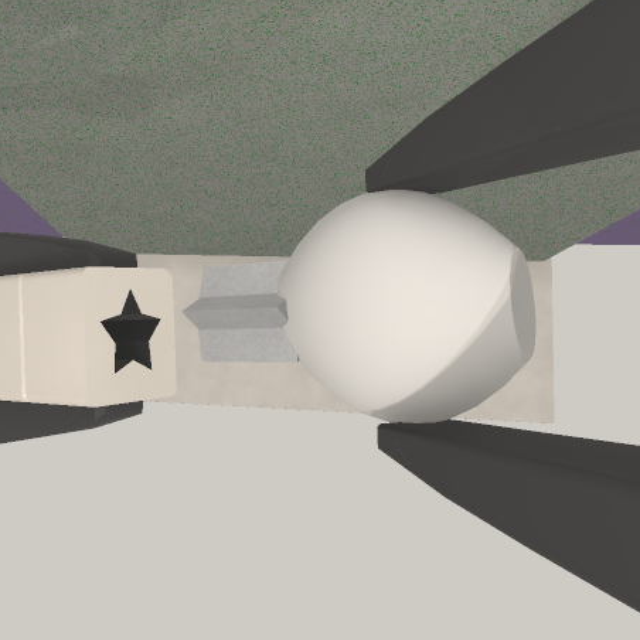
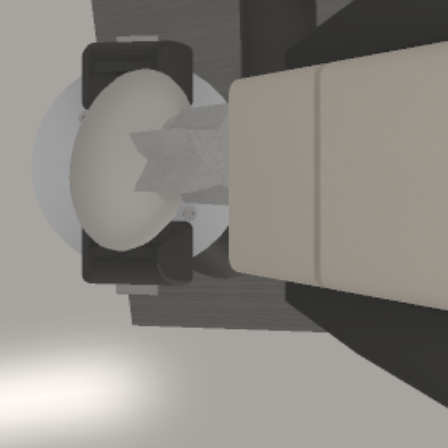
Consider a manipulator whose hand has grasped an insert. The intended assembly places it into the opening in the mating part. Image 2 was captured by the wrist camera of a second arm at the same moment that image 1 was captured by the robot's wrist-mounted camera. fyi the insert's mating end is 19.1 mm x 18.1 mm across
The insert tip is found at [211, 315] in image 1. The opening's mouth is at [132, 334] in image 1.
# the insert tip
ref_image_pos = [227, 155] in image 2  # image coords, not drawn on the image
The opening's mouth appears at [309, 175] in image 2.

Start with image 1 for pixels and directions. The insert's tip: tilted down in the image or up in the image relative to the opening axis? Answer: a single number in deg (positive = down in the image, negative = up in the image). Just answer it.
0
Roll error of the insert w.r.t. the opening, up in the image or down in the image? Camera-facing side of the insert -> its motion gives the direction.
Down
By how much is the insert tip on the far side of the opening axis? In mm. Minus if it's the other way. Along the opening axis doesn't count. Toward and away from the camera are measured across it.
1.6
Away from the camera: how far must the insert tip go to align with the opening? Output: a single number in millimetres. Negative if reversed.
-1.6
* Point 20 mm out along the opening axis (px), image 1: [202, 333]
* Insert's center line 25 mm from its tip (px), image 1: [320, 311]
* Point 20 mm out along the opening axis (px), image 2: [239, 175]
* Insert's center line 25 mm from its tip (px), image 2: [161, 158]
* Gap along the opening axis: 21.1 mm
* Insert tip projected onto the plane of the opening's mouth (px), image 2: [300, 153]
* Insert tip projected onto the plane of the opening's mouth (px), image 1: [136, 318]
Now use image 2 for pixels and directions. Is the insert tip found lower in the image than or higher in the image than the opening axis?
Higher
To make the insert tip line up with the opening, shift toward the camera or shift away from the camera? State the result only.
Away
